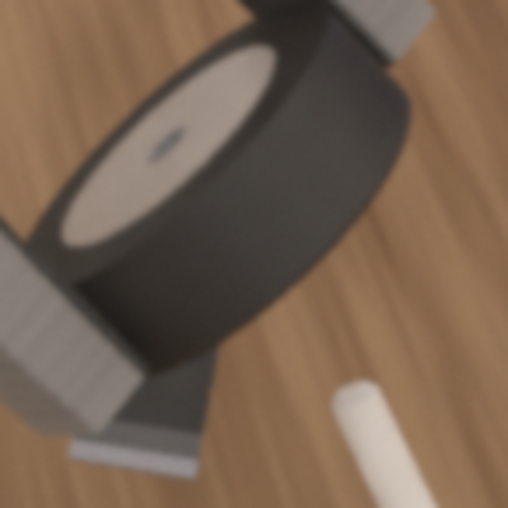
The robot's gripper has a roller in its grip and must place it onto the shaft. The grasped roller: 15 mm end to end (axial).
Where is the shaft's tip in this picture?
[350, 388]
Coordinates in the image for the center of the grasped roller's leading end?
[252, 234]
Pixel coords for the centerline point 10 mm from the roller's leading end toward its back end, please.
[194, 174]
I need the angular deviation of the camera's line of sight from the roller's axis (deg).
72°
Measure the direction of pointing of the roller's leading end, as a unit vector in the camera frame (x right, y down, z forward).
[0.70, 0.71, 0.08]
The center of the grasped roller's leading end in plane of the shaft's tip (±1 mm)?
no
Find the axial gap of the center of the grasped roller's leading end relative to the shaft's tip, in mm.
21.9 mm
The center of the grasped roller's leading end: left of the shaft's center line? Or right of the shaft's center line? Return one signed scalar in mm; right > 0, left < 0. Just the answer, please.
-2.5
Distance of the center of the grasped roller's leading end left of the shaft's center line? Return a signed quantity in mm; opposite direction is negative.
2.5
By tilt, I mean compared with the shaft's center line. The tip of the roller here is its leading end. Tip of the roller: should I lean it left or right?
Left.
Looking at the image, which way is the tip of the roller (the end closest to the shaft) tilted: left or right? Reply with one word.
right
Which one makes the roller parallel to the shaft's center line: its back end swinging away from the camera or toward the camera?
away
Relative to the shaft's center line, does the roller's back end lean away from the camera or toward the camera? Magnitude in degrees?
toward, 10°
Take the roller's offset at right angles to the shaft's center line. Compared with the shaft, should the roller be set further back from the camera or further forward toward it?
Further back
